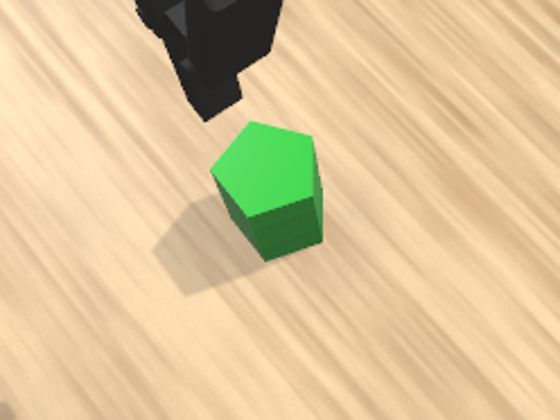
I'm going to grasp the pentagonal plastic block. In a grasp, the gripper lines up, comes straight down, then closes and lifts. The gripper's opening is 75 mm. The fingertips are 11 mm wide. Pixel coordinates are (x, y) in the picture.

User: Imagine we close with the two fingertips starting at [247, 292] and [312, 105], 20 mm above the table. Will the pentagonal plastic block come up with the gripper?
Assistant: Yes.
